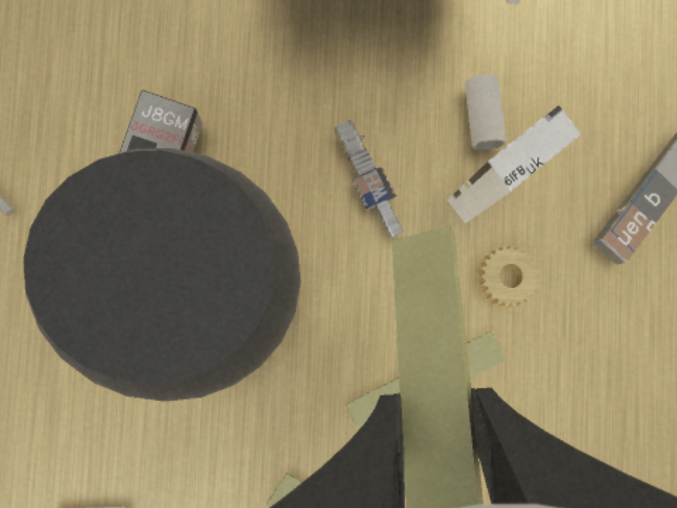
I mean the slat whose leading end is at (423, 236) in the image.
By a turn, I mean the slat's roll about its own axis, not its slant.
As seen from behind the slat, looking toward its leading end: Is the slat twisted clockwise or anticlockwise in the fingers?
Anticlockwise
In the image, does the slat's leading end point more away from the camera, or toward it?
Away
